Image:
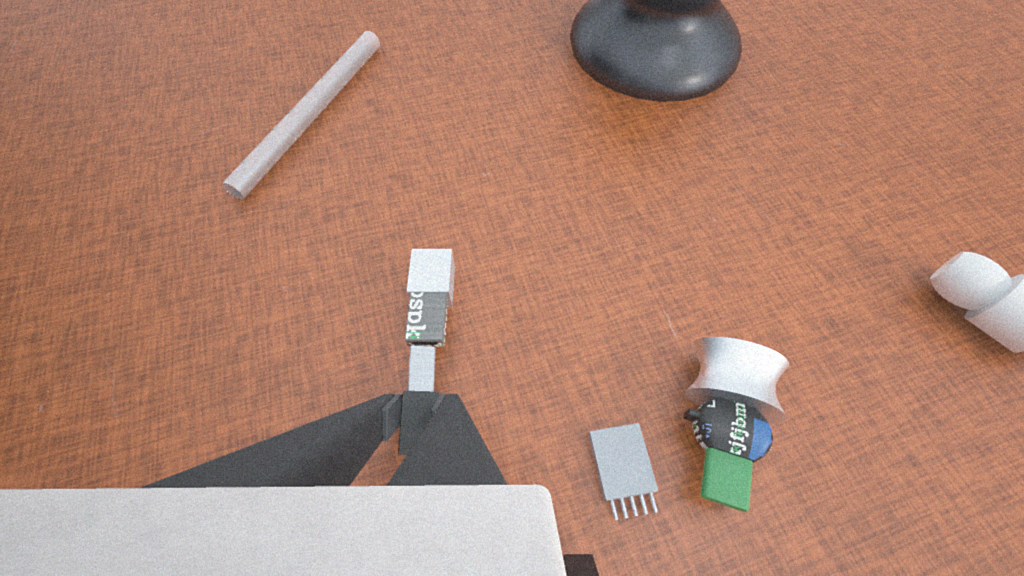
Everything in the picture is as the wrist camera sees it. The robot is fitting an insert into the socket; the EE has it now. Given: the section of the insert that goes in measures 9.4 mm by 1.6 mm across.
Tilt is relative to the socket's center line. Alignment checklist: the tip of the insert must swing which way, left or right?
right

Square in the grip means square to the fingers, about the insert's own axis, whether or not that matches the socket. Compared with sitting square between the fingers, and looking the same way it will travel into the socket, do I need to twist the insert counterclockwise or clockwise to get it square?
counterclockwise

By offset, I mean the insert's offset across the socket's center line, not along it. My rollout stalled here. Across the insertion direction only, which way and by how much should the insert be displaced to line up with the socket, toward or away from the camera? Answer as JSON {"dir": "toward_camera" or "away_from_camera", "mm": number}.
{"dir": "away_from_camera", "mm": 3.1}

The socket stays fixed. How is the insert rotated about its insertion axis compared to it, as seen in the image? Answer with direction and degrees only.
clockwise 15.0 degrees

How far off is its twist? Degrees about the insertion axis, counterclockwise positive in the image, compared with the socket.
-15.0

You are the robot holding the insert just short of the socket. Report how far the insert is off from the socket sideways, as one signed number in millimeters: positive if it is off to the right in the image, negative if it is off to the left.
-0.6 mm

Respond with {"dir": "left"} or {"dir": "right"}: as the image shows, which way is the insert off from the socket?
{"dir": "left"}
